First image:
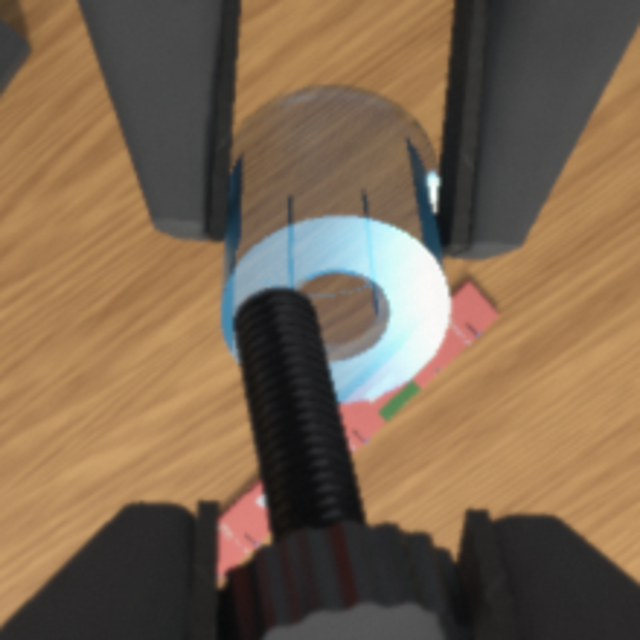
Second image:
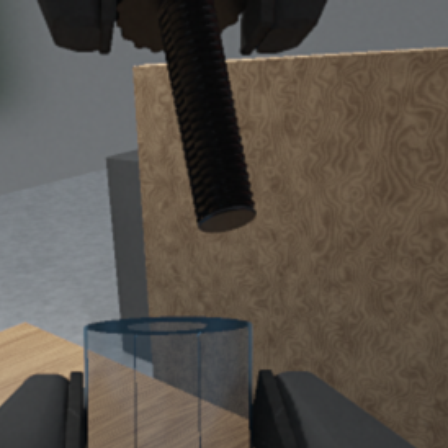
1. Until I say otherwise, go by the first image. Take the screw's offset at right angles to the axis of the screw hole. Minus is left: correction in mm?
5.9 mm
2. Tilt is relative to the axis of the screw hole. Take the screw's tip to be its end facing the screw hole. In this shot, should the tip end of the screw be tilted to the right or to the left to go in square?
It should be tilted to the right.
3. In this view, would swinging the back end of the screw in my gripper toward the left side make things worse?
No
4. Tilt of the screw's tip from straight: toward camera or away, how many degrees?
Toward, 8°
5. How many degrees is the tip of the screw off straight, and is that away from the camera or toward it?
8°, toward the camera
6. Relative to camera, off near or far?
Near
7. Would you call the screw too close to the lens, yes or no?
Yes
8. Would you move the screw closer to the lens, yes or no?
No
